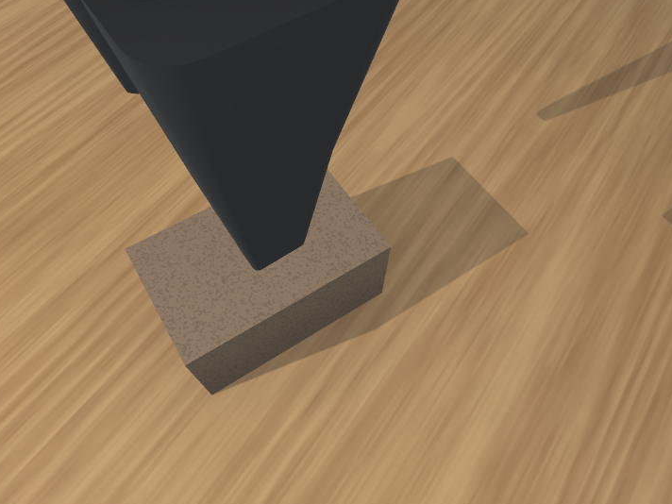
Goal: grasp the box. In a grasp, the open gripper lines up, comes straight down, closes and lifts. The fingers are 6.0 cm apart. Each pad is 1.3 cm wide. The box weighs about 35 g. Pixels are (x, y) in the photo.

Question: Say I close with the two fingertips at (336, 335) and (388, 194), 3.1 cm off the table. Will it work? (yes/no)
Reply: no
